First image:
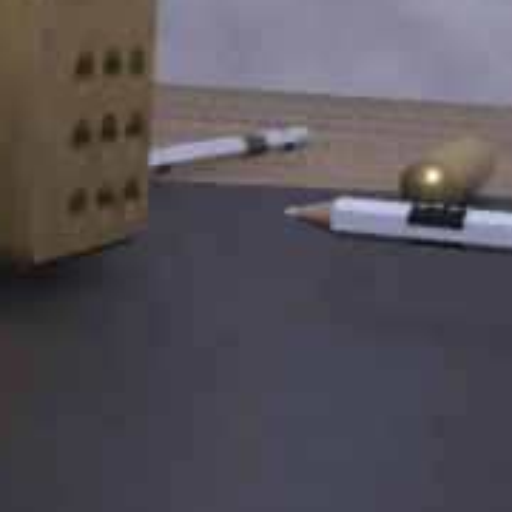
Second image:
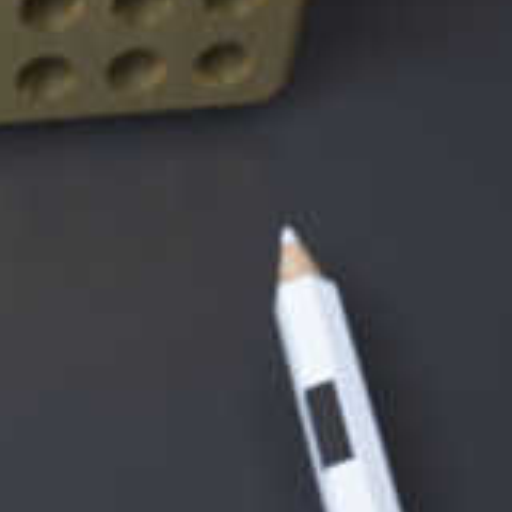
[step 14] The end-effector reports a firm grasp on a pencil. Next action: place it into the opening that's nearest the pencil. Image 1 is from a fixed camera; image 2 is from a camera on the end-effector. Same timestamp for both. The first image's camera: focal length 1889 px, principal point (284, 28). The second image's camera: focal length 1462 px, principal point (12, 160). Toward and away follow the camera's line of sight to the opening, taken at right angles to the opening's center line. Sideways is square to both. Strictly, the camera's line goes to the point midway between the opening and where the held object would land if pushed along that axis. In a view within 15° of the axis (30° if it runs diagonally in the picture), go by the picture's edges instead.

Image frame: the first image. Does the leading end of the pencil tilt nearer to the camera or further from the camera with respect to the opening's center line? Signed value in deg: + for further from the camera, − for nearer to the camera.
3.8
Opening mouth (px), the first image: (130, 197)
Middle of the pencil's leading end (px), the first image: (285, 212)
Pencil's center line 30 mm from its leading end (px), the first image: (449, 228)
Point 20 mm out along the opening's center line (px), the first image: (235, 206)
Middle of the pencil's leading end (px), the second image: (287, 230)
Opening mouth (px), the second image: (222, 64)
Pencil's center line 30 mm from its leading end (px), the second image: (346, 450)
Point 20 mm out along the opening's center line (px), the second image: (261, 174)
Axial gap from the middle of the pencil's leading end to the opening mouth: 29 mm
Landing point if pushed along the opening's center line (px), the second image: (228, 65)
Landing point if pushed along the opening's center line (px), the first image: (132, 198)
